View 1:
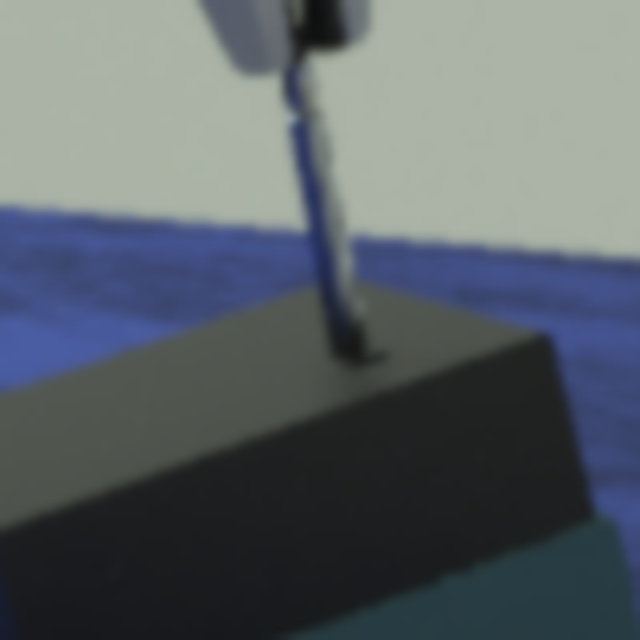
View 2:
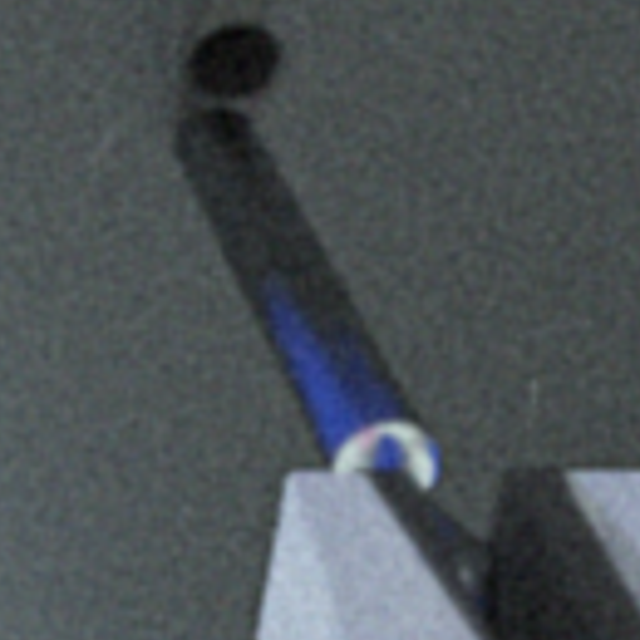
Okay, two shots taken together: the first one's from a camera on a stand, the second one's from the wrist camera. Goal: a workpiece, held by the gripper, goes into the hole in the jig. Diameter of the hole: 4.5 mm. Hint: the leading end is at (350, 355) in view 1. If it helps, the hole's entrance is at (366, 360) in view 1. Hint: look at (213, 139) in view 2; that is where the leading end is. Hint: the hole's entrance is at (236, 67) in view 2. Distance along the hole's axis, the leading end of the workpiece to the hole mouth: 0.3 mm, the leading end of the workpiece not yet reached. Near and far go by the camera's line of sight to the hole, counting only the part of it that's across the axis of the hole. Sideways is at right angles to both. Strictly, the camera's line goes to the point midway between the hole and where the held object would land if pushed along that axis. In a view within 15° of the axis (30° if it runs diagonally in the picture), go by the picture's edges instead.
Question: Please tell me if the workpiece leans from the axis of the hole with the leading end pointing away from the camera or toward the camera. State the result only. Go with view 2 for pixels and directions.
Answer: Away
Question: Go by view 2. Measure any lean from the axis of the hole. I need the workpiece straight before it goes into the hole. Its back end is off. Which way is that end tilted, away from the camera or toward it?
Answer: Toward the camera.
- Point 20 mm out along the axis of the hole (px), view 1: (323, 188)
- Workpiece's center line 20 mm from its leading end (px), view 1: (317, 183)
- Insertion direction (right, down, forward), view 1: [0.23, 0.97, 0.05]
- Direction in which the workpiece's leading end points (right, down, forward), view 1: [0.17, 0.98, 0.09]
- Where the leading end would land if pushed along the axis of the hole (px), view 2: (212, 136)
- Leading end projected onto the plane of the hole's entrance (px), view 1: (350, 357)
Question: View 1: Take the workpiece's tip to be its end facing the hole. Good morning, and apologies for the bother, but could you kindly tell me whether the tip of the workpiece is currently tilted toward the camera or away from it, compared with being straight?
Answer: Away
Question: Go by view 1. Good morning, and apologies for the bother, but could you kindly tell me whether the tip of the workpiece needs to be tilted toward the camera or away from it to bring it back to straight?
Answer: Toward
